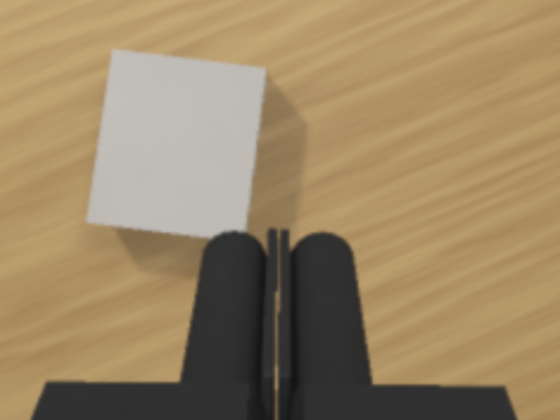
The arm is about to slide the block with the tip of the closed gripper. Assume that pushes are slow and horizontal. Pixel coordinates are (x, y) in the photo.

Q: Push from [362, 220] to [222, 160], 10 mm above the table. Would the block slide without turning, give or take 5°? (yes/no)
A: yes
